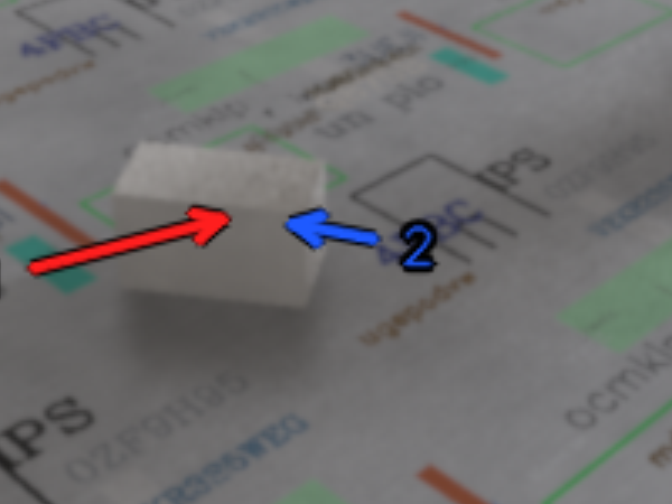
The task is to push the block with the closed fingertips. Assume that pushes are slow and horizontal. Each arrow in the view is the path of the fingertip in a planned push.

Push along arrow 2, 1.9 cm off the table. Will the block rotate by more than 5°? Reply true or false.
false
